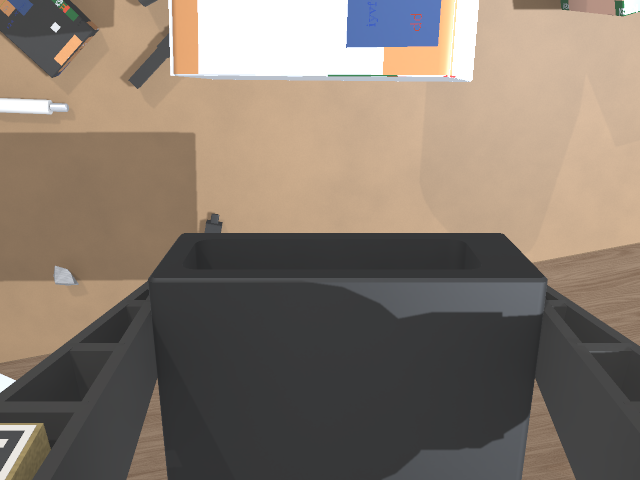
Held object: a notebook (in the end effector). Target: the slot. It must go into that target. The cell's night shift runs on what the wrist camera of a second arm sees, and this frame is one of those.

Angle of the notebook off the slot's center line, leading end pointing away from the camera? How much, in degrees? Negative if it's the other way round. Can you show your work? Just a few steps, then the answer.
If it were straight, the notebook would be seen about 87° from end-on
It's seen about 93° from end-on
Its tail end leans 93 - 87 = 6° away from the camera, so its leading end points towards the camera
Answer: -6
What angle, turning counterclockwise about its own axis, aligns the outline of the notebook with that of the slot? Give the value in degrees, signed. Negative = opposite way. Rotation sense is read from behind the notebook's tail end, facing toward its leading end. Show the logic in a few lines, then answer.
Across its leading end, its midline runs from (194, 77) to (464, 79)
Matched to the slot, that would run from (165, 74) to (464, 82)
So it's rolled about 26° clockwise
Answer: 26
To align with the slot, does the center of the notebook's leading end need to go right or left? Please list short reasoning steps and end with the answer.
Leading end at (315, 78), slot at (331, 253)
Gap along the axis ≈ 48.7 mm
Pushed straight in, it lands at (315, 249)
Its miss has a component of 15.8 px left
Scale that way ≈ 3.43 px/mm
Offset = 15.8 / 3.43 = 4.6 mm
Answer: right
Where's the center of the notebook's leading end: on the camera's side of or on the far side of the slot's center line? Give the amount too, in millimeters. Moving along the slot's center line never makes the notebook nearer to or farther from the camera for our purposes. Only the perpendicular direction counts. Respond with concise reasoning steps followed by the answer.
Leading end at (315, 78), slot at (331, 253)
Gap along the axis ≈ 48.7 mm
Pushed straight in, it lands at (315, 249)
Its miss has a component of 3.3 px away from the camera
Scale that way ≈ 1.14 px/mm
Offset = 3.3 / 1.14 = 2.9 mm
Answer: far side, 2.9 mm
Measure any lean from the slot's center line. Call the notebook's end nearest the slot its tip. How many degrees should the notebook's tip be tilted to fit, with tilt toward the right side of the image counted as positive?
2°
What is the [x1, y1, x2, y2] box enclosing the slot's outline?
[178, 239, 485, 269]
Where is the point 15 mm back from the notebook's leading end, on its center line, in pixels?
(316, 19)
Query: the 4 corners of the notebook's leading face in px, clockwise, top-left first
(168, 75), (453, 76), (474, 82), (217, 79)
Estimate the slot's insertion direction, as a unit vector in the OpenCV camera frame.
[0.00, 0.95, 0.31]
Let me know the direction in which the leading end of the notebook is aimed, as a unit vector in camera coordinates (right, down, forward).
[-0.03, 0.97, 0.22]
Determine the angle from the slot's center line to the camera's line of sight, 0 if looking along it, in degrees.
70°
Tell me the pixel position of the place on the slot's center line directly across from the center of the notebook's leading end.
(332, 79)
